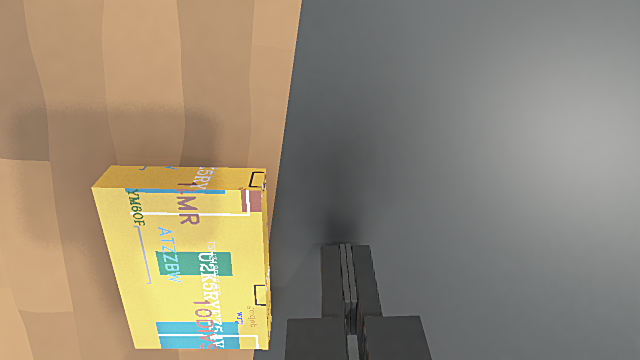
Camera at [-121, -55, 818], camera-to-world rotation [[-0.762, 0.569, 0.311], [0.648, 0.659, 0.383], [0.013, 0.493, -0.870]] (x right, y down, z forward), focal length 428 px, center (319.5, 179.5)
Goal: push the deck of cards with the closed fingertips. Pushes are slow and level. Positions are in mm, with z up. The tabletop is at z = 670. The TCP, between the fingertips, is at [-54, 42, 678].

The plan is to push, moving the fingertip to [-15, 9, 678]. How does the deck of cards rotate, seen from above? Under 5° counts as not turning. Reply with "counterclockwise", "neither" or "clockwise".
neither

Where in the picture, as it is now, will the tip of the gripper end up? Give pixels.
[221, 261]
